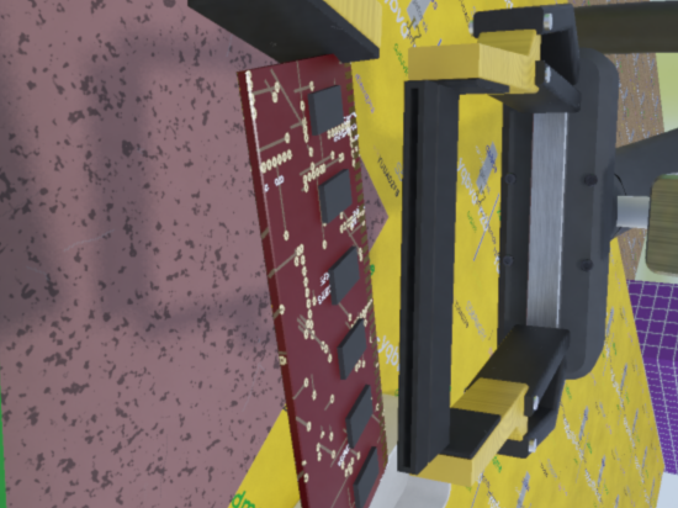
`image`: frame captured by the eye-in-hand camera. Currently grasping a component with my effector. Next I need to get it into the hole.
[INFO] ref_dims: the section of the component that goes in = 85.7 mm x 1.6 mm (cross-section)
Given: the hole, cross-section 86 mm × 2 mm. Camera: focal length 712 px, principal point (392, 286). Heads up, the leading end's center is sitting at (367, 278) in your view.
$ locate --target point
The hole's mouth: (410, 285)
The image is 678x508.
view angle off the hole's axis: 24 degrees
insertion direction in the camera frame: [0.40, -0.13, 0.91]
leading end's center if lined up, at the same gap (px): (370, 299)
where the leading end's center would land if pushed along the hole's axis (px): (408, 267)
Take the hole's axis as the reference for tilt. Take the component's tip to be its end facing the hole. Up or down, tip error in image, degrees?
Up 15°
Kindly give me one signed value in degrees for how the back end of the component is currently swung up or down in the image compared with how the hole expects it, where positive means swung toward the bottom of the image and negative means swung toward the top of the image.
+15°
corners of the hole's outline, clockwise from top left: (410, 96), (418, 96), (410, 460), (402, 459)
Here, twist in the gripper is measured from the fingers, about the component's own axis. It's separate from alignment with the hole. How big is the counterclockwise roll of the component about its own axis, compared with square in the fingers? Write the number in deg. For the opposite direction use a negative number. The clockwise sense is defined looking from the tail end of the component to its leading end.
0
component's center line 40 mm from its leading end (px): (290, 373)
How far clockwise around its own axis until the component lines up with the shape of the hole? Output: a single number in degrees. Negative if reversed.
+1
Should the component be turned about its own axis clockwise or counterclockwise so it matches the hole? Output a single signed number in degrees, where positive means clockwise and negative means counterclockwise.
+1
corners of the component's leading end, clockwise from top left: (342, 63), (351, 62), (388, 454), (381, 454)
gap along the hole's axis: 21.1 mm
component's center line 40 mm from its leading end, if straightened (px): (249, 311)
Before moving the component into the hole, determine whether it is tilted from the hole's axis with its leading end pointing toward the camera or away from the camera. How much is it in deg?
away, 4 degrees
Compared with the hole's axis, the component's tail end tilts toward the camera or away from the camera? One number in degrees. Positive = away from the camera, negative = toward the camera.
-4
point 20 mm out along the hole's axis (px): (372, 298)
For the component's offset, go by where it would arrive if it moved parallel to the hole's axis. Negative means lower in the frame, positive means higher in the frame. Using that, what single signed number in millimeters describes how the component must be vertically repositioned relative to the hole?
-4.0 mm
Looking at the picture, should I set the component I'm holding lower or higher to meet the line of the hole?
lower
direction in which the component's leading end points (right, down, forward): [0.25, -0.36, 0.90]
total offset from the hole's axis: 4.1 mm
